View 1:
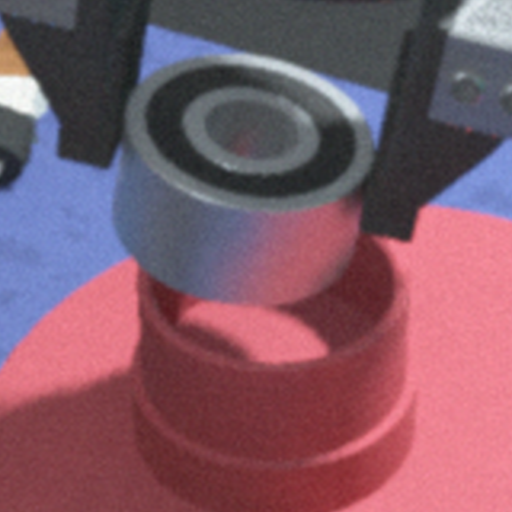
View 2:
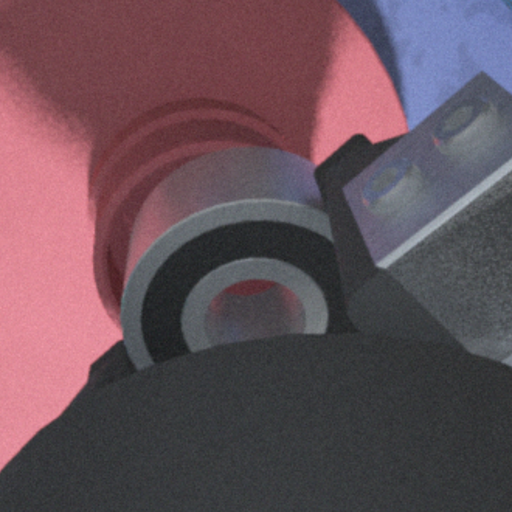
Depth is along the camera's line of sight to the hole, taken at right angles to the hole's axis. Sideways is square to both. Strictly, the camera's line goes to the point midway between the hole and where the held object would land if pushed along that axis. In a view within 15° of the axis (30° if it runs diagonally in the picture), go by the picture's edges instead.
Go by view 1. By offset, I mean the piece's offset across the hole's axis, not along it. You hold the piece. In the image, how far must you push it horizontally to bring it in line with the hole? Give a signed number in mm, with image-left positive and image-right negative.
-6.7 mm
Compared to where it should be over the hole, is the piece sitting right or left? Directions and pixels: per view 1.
left
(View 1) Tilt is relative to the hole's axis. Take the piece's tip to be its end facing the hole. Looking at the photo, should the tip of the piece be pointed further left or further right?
It should be pointed further right.
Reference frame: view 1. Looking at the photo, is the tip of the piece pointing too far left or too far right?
It's pointing too far left.
